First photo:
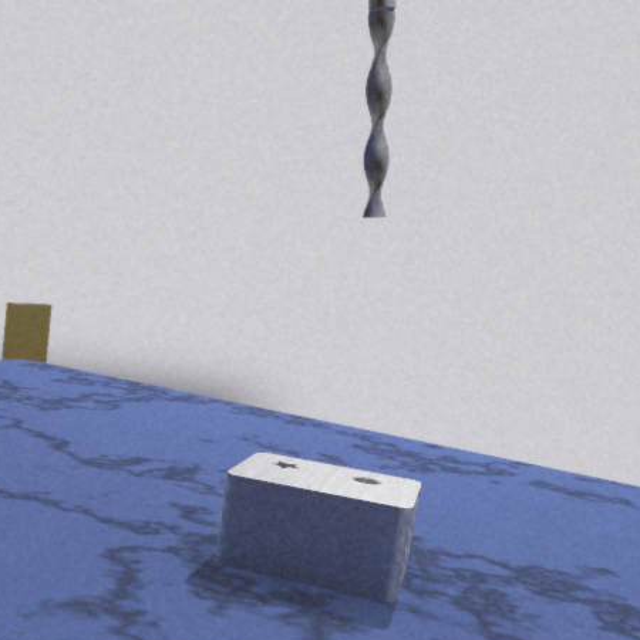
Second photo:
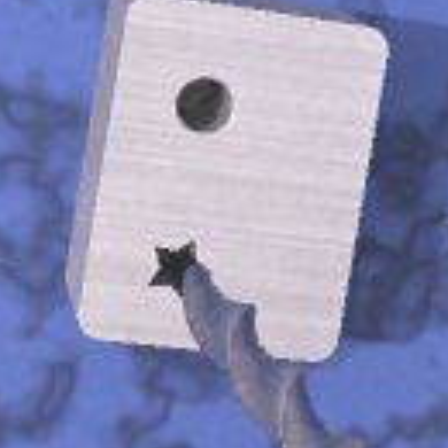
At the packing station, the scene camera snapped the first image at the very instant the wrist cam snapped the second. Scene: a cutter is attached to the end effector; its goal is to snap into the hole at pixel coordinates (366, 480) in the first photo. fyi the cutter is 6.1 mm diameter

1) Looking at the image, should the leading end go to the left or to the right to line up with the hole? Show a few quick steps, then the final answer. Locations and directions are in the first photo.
Leading end at (374, 217), hole at (366, 480)
Gap along the axis ≈ 61.8 mm
Pushed straight in, it lands at (334, 468)
Its miss has a component of 33.4 px to the left
Scale that way ≈ 4.13 px/mm
Offset = 33.4 / 4.13 = 8.1 mm
Final answer: Right
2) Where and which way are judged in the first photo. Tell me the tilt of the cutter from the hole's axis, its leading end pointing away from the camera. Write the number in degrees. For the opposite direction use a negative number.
+8
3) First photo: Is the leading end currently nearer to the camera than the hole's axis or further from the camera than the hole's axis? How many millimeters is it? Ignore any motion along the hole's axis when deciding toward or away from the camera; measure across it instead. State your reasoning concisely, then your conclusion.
Leading end at (374, 217), hole at (366, 480)
Gap along the axis ≈ 61.8 mm
Pushed straight in, it lands at (334, 468)
Its miss has a component of 6.7 px further from the camera
Scale that way ≈ 0.82 px/mm
Offset = 6.7 / 0.82 = 8.2 mm
Final answer: 8.2 mm further
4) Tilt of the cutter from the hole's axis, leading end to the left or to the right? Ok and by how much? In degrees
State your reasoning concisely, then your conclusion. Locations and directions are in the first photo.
Leading end at (374, 217)
30 mm back along its center line: (379, 82)
If it were straight, that would be at (394, 86)
The difference has a component of 15.3 px to the left
At about 4.38 px/mm, that's 15.3 / 4.38 = 3.5 mm
Its tail end leans asin(3.5 / 30) = 7° that way, so its leading end points to the right
Final answer: 7° right
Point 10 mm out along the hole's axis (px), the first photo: (373, 439)
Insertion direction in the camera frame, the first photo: [-0.13, 0.98, 0.17]
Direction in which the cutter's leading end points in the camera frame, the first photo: [0.01, 0.96, 0.28]
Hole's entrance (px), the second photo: (205, 106)
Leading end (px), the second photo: (202, 292)
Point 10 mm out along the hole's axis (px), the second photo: (217, 119)
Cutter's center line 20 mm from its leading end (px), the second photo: (264, 374)
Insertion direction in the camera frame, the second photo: [-0.31, -0.15, 0.94]
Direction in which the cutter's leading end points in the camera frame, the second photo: [-0.42, -0.27, 0.87]
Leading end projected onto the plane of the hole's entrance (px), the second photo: (134, 171)
